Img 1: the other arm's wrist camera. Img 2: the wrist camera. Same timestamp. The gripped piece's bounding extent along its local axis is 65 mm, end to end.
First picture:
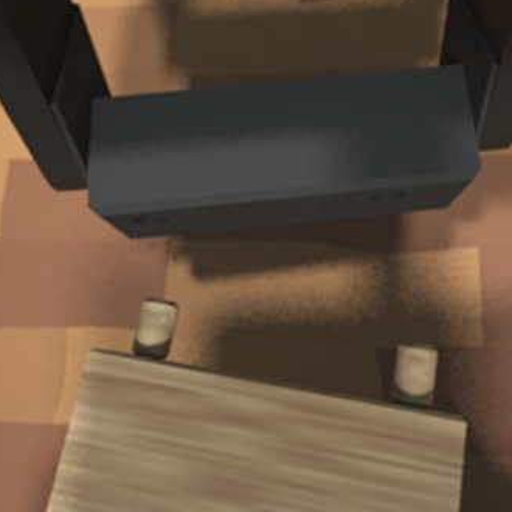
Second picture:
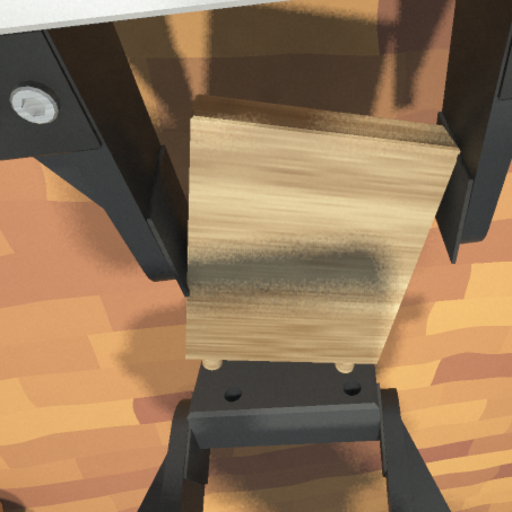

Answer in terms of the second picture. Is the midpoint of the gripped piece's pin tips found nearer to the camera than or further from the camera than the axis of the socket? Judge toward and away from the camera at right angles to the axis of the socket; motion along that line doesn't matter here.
Nearer
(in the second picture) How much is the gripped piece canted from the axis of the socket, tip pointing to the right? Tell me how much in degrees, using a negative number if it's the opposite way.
-15
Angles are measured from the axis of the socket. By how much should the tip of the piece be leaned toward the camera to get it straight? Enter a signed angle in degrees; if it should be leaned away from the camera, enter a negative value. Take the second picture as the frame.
4°
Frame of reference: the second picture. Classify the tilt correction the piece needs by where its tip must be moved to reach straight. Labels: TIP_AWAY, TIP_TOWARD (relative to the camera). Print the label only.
TIP_TOWARD
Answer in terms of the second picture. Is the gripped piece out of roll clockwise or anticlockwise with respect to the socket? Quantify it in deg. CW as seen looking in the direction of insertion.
Anticlockwise, 7 degrees
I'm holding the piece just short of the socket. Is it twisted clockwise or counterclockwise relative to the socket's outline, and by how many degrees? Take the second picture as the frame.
Counterclockwise, 7 degrees.
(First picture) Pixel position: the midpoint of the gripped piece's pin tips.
(286, 321)
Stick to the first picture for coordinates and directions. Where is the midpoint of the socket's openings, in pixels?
(269, 208)
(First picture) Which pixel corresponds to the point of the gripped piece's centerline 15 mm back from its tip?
(263, 451)
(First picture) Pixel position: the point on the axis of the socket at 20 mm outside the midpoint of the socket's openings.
(282, 361)
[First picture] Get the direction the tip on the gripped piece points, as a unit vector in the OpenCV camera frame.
[0.17, -0.93, 0.32]
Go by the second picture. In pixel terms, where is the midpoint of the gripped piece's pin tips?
(279, 365)
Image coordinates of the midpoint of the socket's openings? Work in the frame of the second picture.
(292, 391)
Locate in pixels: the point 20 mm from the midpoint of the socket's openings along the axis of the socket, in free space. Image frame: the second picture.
(281, 341)
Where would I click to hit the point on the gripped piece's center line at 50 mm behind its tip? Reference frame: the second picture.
(314, 196)
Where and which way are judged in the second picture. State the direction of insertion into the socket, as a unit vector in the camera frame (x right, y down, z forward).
[0.09, 0.80, 0.59]
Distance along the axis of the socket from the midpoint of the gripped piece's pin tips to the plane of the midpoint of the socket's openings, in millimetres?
15.4 mm
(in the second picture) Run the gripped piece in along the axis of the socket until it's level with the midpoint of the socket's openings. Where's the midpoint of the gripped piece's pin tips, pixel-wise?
(288, 402)
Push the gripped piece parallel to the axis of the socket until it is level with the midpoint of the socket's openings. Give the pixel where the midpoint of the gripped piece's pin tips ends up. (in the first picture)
(275, 201)
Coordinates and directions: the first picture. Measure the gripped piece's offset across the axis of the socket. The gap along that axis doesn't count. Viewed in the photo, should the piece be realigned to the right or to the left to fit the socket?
Left
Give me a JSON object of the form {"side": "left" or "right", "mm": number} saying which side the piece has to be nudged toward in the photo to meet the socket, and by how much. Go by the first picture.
{"side": "left", "mm": 0.8}
